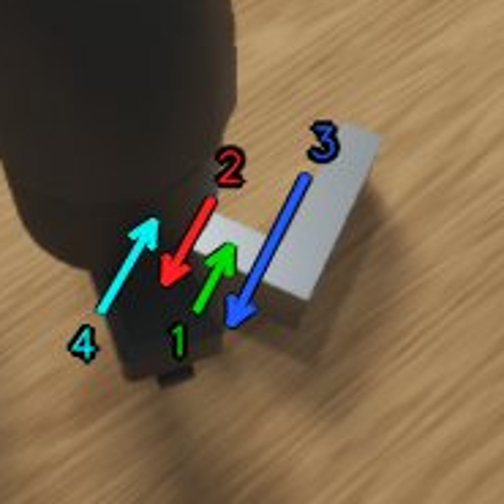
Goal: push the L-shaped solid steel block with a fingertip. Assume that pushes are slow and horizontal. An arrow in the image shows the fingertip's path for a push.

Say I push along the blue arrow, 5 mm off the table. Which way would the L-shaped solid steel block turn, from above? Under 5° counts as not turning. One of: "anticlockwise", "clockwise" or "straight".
straight
